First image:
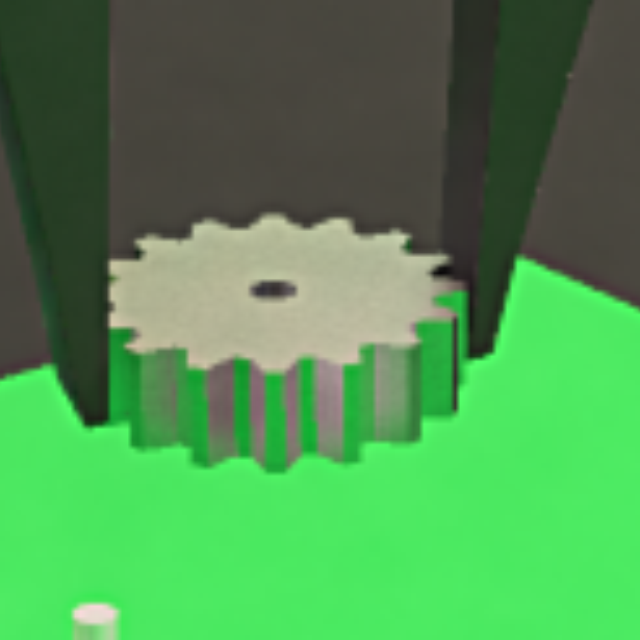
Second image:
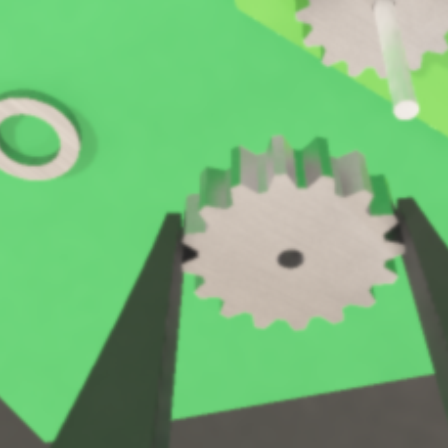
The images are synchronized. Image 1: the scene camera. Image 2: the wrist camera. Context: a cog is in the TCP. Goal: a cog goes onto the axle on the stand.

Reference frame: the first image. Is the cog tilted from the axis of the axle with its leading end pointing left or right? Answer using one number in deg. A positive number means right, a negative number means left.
+1.8

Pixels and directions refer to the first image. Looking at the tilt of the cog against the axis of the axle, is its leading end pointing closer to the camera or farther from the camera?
Farther

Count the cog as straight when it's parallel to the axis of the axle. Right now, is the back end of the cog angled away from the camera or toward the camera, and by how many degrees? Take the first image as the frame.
Toward the camera, 1.9 degrees

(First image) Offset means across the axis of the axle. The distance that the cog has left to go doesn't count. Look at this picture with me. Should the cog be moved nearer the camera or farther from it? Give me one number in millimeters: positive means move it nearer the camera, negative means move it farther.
+23 mm

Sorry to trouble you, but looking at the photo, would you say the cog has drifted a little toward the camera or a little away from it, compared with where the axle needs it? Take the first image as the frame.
away
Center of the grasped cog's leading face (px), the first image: (275, 385)
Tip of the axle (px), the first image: (95, 613)
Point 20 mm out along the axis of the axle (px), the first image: (93, 471)
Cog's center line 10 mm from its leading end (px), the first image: (273, 316)
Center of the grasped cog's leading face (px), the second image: (287, 218)
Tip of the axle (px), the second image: (406, 110)
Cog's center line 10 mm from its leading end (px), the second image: (289, 247)
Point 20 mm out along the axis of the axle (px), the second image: (417, 163)
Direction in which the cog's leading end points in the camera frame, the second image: [0.08, -0.65, 0.76]
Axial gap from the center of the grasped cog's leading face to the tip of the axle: 22 mm
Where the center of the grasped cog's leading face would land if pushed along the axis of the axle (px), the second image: (285, 160)
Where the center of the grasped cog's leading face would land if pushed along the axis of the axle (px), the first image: (274, 534)
